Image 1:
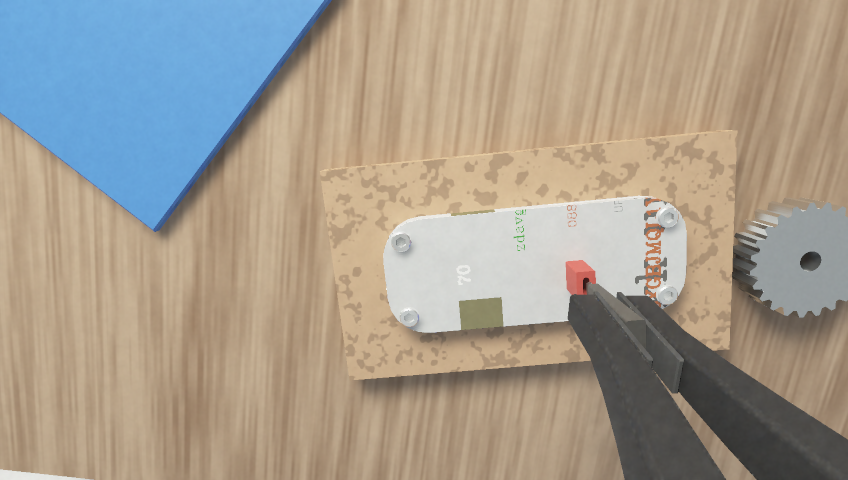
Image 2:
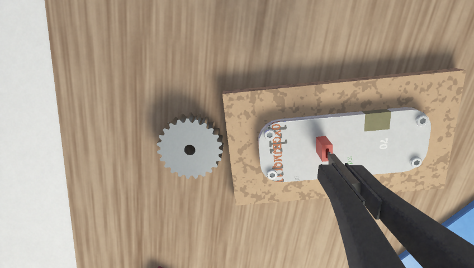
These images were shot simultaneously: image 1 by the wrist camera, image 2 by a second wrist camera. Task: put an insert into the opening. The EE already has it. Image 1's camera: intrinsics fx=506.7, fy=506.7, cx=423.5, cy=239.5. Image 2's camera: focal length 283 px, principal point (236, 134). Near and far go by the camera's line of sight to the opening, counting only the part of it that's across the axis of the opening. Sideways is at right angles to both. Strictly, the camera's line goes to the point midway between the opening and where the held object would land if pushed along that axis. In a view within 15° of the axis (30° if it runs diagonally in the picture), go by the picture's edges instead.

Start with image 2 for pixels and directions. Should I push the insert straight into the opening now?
Yes. It's lined up and straight, so guide it straight in.
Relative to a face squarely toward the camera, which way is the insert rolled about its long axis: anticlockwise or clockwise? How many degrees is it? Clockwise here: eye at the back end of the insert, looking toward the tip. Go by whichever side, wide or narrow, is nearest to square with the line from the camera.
Hard to tell from this view: somewhere between 37 degrees clockwise and 9 degrees clockwise. I'd look again from closer, or from another side.
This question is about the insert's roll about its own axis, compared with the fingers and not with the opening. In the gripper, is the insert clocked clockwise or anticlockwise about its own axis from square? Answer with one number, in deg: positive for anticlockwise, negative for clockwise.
7
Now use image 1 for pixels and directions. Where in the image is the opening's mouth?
(586, 286)
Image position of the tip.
(587, 288)
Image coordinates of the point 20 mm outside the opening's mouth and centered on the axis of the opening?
(613, 316)
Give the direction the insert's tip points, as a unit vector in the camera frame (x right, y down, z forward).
[0.02, -0.22, 0.98]
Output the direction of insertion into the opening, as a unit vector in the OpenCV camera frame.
[0.02, -0.22, 0.98]
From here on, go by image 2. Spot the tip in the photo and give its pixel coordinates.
(328, 154)
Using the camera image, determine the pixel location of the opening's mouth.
(327, 153)
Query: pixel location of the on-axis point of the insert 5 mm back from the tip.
(331, 159)
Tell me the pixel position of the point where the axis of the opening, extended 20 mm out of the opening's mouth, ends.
(342, 175)
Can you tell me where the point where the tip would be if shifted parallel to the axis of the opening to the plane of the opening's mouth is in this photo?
(327, 153)
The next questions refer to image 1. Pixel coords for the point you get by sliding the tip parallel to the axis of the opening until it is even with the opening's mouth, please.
(586, 286)
